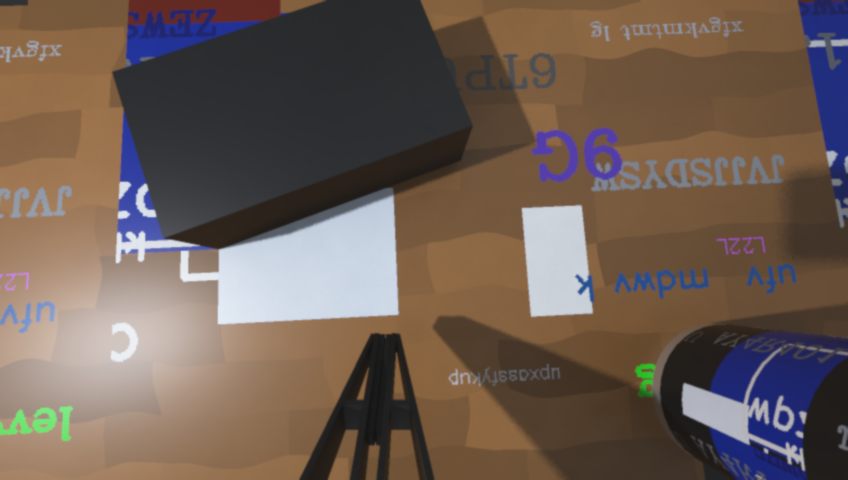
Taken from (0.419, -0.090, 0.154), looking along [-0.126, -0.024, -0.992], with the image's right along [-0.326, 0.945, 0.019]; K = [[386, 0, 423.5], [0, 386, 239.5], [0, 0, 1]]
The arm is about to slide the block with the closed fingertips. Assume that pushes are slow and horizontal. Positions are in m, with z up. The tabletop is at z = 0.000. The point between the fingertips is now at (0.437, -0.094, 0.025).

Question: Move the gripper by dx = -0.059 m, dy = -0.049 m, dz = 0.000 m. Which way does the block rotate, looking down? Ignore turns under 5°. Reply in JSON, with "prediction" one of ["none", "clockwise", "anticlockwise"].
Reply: {"prediction": "none"}

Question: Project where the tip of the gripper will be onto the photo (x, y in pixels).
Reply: (310, 128)

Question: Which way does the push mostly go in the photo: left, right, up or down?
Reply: up
